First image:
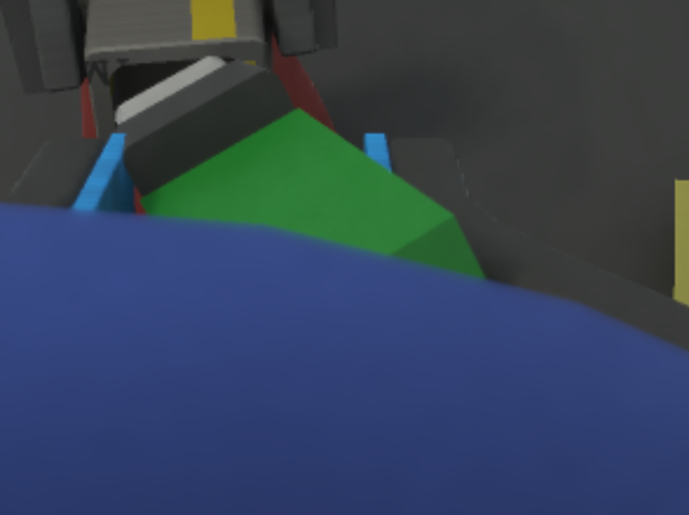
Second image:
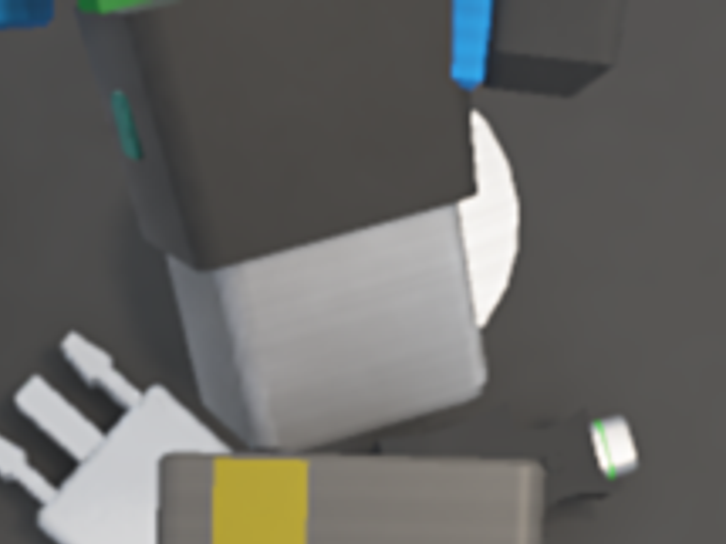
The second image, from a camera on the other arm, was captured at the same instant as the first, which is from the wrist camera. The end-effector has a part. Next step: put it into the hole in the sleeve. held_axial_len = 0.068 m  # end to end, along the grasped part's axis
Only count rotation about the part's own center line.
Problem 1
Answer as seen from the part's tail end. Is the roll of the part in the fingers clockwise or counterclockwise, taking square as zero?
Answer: counterclockwise
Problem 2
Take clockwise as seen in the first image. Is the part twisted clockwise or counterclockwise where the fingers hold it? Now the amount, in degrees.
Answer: 27° counterclockwise
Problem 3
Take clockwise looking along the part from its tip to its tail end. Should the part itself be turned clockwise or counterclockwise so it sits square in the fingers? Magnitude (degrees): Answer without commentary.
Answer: 27° counterclockwise
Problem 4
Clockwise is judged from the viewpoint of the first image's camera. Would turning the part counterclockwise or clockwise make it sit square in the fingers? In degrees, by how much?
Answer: 27° clockwise
